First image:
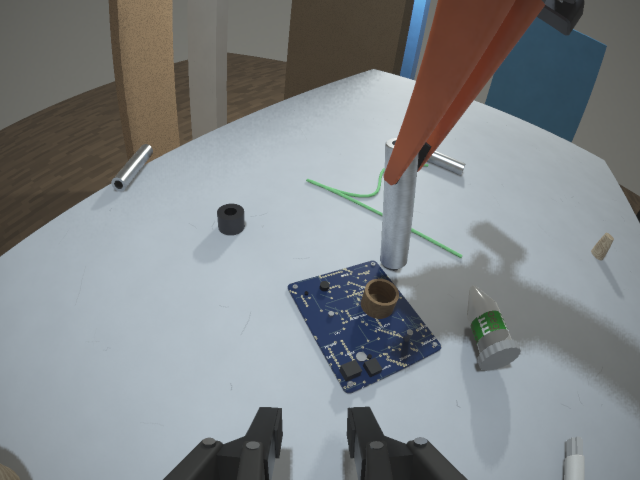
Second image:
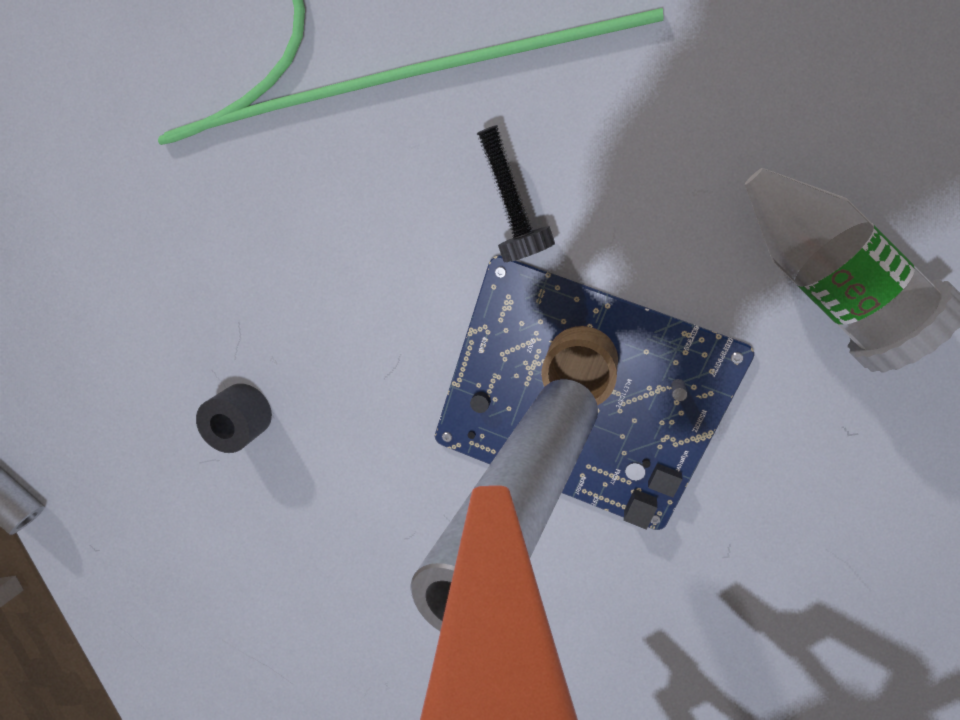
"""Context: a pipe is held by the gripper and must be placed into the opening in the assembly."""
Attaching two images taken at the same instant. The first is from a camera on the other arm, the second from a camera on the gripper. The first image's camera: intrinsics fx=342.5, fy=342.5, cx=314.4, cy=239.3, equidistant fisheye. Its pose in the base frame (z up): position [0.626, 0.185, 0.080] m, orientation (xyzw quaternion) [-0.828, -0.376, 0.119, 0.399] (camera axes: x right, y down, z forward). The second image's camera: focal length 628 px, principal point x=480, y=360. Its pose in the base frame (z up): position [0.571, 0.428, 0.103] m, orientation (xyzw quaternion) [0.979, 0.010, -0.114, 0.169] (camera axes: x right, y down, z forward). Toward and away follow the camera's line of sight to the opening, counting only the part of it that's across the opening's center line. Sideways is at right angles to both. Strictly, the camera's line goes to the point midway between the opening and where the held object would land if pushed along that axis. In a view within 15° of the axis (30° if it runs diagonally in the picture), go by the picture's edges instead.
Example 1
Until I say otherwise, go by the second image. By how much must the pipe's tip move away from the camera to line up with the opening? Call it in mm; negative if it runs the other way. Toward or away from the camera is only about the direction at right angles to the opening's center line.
+1.2
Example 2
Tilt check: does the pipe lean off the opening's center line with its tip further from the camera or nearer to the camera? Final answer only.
Nearer
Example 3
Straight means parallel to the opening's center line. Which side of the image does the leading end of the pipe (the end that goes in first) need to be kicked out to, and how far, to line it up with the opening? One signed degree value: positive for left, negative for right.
8°
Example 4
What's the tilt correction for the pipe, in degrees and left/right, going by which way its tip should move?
8° left
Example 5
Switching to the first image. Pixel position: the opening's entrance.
x=382, y=291
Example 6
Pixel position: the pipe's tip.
x=393, y=259
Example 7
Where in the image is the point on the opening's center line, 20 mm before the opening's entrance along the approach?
x=389, y=273
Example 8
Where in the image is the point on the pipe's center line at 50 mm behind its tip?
x=399, y=196
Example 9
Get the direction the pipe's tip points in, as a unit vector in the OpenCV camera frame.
[0.07, 0.79, 0.61]
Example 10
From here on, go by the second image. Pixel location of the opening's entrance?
x=578, y=375
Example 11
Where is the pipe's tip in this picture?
x=567, y=407
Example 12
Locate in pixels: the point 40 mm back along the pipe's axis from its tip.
x=525, y=479
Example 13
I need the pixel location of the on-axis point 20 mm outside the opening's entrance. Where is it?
x=573, y=396
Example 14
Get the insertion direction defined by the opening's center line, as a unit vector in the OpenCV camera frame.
[0.23, -0.33, 0.92]
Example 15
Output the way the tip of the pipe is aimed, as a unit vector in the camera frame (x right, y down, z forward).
[0.38, -0.39, 0.84]
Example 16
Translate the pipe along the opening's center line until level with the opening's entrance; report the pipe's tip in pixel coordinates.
x=576, y=371
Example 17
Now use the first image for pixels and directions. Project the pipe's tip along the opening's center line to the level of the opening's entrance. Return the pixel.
x=382, y=290
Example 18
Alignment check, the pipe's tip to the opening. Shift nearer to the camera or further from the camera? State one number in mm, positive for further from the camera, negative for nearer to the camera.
-1.6
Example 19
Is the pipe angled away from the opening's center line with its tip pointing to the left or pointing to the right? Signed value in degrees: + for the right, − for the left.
+11
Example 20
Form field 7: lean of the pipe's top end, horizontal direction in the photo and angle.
Left, 11°
